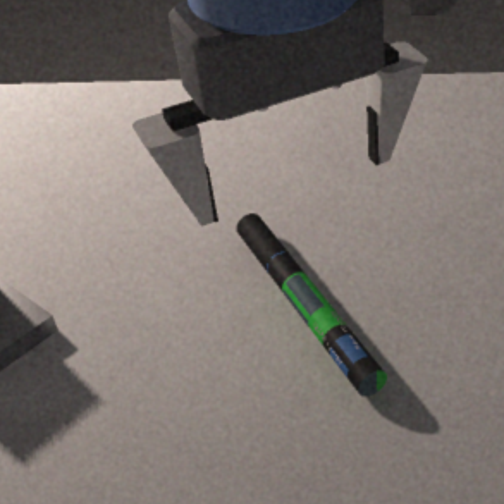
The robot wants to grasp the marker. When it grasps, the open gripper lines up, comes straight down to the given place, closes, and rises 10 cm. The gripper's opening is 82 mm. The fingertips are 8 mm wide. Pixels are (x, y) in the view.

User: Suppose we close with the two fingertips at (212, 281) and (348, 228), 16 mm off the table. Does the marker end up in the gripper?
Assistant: No.
